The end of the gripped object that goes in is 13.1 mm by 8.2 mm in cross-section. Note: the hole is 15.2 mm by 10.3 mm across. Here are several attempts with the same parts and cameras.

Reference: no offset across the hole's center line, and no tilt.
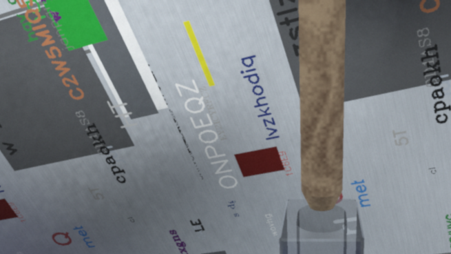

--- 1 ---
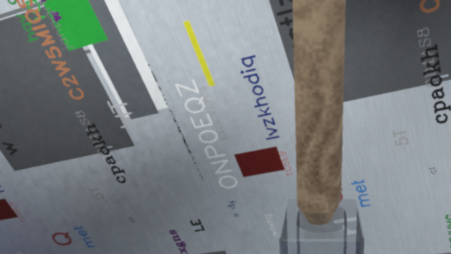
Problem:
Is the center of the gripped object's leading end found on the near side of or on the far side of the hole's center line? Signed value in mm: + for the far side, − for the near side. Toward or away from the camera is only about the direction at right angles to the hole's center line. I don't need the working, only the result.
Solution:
-2.0
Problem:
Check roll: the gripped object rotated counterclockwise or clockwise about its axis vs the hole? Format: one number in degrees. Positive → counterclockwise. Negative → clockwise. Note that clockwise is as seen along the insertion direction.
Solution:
-7
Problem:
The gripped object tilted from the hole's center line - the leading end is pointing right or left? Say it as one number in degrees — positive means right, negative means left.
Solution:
0
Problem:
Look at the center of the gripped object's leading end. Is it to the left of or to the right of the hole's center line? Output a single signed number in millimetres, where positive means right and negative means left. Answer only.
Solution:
-0.4
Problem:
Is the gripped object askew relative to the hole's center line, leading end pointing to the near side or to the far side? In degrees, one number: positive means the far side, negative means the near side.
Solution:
6
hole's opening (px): (321, 217)
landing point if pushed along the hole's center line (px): (319, 221)
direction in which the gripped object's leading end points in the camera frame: [0.00, 0.90, 0.43]
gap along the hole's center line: 1.3 mm

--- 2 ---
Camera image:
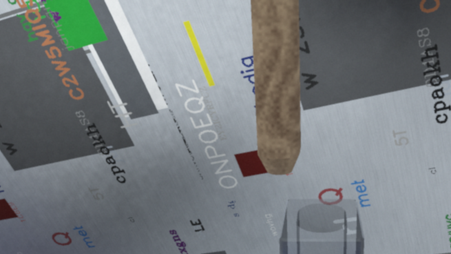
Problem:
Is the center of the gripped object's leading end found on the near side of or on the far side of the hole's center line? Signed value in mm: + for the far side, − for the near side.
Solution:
1.0
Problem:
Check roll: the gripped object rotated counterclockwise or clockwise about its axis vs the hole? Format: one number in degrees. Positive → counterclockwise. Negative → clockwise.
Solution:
0
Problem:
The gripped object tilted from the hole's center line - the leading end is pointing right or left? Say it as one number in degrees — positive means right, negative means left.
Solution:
0
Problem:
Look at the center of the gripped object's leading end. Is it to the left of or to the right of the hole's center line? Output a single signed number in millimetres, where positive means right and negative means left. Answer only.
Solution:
-8.4
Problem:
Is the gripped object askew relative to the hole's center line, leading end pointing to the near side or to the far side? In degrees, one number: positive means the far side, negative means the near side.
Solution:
0
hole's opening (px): (321, 217)
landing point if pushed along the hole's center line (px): (281, 215)
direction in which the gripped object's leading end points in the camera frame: [0.00, 0.94, 0.34]
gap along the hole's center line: 10.4 mm

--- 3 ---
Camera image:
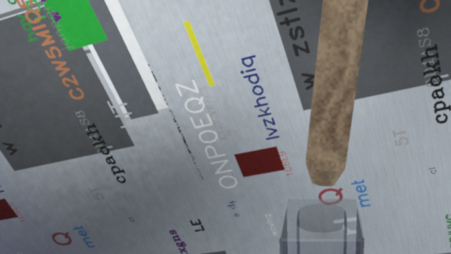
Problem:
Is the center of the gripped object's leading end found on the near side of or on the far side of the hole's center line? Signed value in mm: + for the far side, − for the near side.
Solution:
4.5
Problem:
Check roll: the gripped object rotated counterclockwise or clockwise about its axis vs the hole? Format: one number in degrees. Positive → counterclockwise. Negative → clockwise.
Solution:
2
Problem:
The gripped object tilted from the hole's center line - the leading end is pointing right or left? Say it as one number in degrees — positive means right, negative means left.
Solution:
-7
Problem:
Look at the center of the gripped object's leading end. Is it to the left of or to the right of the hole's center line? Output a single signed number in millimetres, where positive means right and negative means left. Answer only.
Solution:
0.2
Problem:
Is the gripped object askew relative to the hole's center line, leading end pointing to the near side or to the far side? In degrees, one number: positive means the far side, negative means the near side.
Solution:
-2
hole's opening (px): (321, 217)
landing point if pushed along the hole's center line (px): (322, 208)
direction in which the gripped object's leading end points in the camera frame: [-0.11, 0.95, 0.31]
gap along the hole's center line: 6.5 mm

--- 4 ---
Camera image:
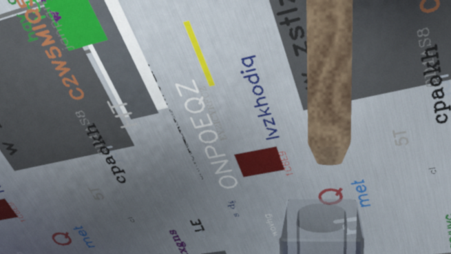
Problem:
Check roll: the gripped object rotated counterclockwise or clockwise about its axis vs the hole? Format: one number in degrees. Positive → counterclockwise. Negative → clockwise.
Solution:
-5
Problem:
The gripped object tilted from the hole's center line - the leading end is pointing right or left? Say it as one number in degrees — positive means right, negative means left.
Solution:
0
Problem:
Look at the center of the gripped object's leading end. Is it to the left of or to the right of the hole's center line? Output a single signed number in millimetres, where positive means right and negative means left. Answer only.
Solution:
1.6
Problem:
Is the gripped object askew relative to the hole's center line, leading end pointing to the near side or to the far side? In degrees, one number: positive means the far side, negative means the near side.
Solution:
-6
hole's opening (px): (321, 217)
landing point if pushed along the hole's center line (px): (329, 217)
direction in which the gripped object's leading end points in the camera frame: [0.00, 0.97, 0.25]
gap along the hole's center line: 12.2 mm

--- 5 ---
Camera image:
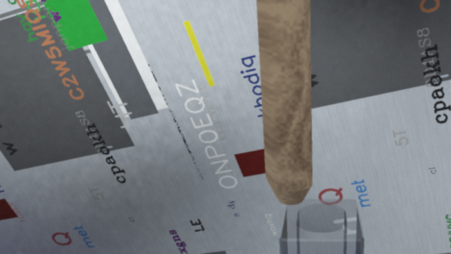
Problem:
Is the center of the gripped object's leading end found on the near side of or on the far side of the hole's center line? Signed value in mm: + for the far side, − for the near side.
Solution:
2.8
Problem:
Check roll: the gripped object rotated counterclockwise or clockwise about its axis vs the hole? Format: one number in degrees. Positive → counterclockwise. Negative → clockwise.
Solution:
22
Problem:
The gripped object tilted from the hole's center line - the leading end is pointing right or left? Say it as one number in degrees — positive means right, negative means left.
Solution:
0
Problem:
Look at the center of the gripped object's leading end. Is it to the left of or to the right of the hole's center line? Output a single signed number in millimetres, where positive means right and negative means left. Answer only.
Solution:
-6.8
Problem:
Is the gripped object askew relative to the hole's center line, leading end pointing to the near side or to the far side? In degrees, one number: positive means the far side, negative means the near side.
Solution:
2
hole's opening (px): (321, 217)
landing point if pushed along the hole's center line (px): (289, 212)
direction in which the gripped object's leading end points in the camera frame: [0.01, 0.93, 0.37]
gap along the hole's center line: 3.4 mm

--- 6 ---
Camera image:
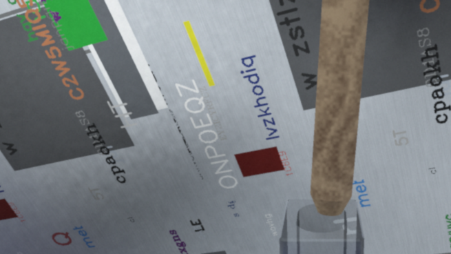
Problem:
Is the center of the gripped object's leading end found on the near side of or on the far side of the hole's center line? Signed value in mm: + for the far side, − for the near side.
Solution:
-1.0
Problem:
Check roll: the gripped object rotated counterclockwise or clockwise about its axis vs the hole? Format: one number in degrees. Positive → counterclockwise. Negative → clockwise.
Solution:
-2
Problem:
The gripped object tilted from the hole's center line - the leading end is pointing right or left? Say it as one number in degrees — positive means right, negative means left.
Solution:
-4
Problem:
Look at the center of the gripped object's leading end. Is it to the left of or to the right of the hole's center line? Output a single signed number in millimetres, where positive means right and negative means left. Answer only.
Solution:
1.7
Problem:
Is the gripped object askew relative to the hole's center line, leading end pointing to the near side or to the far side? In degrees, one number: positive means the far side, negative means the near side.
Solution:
-2
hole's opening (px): (321, 217)
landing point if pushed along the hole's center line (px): (329, 219)
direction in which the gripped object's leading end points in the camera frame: [-0.06, 0.95, 0.30]
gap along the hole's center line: 2.2 mm

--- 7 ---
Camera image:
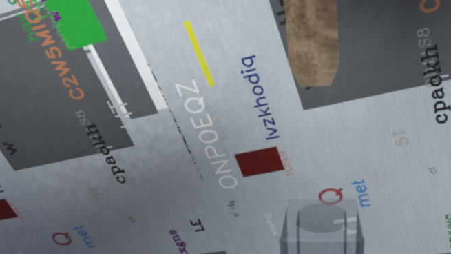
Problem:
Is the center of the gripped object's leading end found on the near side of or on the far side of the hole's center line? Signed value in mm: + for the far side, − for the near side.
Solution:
1.6
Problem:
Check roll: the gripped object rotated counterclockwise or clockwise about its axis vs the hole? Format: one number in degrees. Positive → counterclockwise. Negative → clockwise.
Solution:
-16
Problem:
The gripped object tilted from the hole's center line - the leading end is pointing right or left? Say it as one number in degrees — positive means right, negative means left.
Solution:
3
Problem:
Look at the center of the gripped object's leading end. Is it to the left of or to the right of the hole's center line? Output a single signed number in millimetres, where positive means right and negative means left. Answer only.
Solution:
-1.1
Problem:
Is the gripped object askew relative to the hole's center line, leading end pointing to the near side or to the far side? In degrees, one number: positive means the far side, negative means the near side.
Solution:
-7
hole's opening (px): (321, 217)
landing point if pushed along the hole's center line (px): (316, 214)
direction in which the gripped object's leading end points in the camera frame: [0.06, 0.97, 0.22]
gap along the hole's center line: 26.8 mm
